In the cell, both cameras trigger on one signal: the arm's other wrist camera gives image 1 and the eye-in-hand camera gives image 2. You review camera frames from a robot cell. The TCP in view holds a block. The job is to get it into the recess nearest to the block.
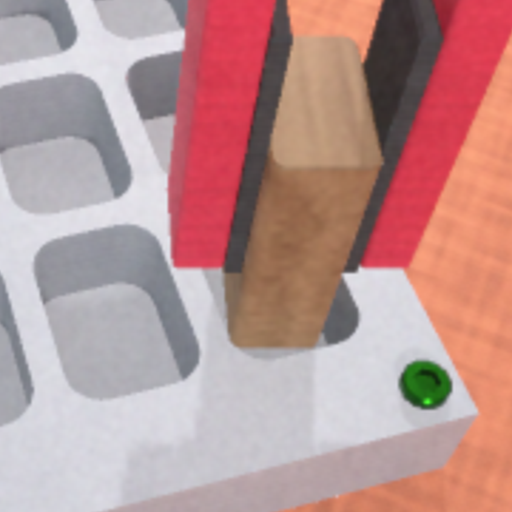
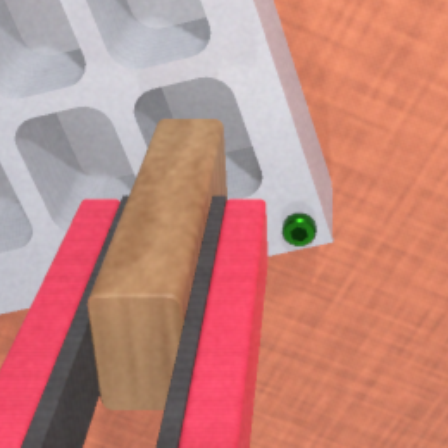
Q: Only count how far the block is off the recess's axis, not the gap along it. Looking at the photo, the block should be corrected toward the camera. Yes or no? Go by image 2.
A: Yes
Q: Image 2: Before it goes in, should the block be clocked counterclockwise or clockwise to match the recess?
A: counterclockwise
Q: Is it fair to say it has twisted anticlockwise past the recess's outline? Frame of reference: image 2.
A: No
